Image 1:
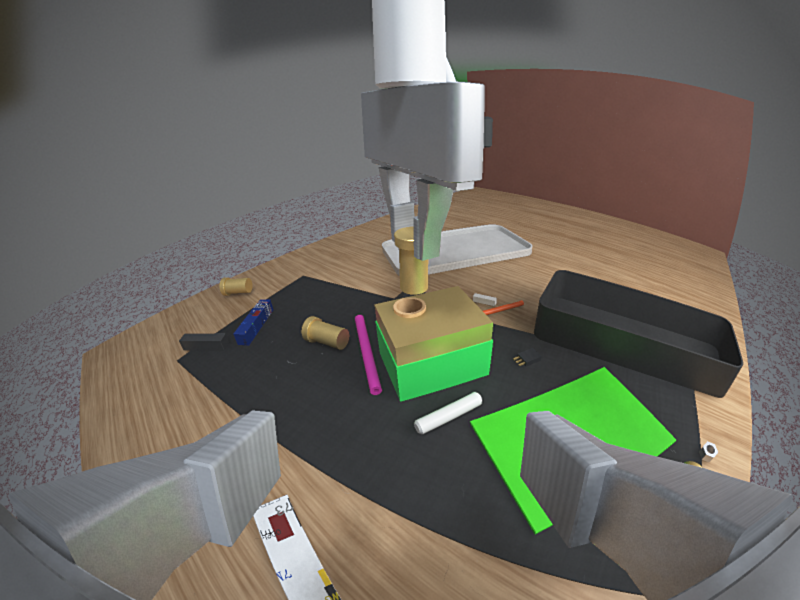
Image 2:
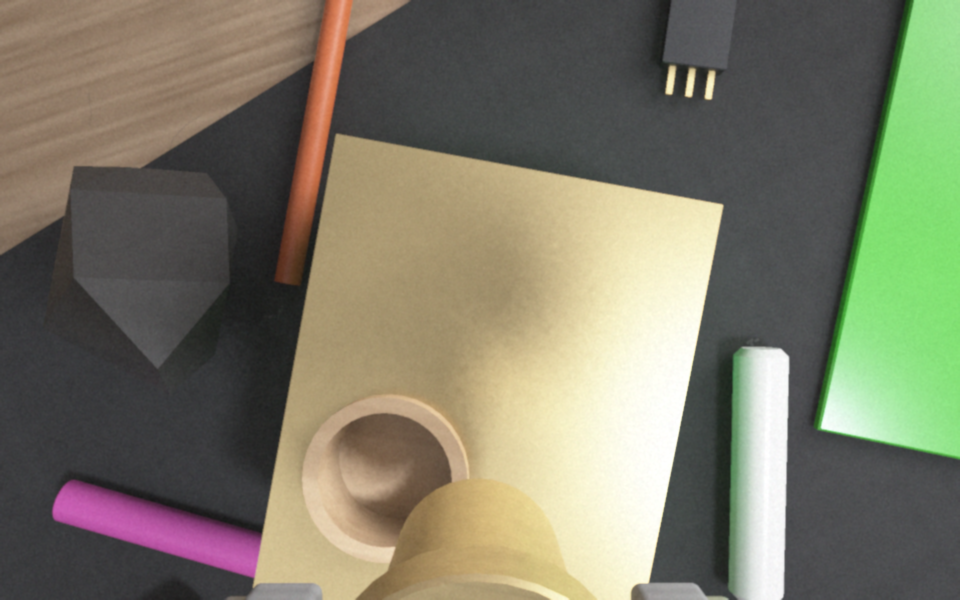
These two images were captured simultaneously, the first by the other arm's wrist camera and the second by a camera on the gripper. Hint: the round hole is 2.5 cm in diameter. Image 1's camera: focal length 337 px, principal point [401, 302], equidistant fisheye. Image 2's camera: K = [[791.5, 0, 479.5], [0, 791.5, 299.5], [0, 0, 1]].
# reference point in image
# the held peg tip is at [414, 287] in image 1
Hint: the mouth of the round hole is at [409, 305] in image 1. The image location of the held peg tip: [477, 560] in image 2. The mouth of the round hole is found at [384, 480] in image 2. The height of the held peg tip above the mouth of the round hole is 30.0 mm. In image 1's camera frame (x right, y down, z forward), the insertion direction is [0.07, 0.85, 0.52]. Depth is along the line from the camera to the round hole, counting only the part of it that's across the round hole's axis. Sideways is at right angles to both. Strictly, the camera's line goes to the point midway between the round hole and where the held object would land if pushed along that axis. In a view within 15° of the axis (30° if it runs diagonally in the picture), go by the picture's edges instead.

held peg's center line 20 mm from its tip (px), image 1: [413, 266]
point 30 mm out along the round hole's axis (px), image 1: [407, 277]
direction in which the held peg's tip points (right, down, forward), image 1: [0.03, 0.84, 0.55]
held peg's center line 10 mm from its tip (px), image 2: [477, 585]
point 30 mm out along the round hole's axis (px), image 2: [350, 531]
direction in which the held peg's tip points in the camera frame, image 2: [0.00, 0.00, 1.00]
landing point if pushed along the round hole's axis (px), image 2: [485, 503]
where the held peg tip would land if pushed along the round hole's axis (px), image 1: [415, 316]

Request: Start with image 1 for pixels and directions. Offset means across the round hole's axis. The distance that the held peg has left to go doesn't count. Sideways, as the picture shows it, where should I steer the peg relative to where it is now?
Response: Further left

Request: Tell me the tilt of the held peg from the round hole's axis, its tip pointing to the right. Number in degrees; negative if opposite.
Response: -2

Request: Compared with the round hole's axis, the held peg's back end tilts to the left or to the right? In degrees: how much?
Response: 2° right

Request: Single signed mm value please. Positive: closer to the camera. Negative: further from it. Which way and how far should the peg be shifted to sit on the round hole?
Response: -18.3

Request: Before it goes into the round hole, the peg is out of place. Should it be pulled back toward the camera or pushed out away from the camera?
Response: Pushed out

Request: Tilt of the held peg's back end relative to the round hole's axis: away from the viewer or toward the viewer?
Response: toward

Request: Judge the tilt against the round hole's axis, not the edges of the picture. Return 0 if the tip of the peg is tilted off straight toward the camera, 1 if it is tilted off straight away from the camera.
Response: 1

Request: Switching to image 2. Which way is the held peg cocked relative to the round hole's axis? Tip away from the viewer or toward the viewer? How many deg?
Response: 2° away
